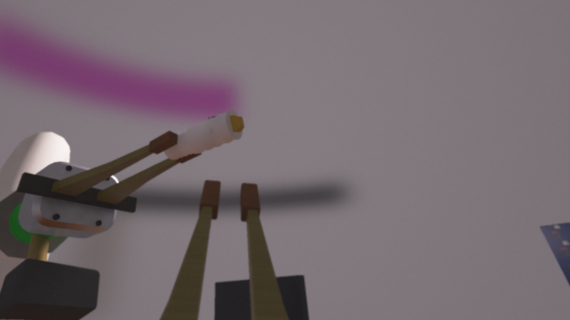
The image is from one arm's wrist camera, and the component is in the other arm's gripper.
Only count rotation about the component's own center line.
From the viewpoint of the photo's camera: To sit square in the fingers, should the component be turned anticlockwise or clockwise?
Clockwise
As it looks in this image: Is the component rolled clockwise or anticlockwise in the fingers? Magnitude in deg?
Anticlockwise, 20.0°
